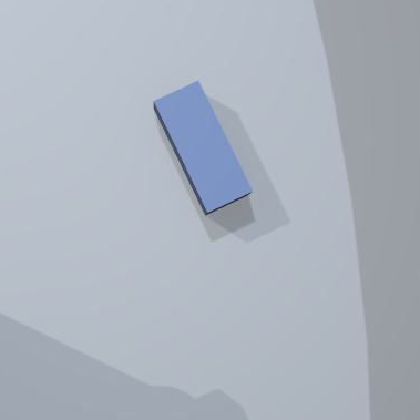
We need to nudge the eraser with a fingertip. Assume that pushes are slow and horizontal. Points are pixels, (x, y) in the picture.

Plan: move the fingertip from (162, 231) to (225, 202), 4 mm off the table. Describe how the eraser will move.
It slides, and turns counterclockwise by about 30° (seen from above).
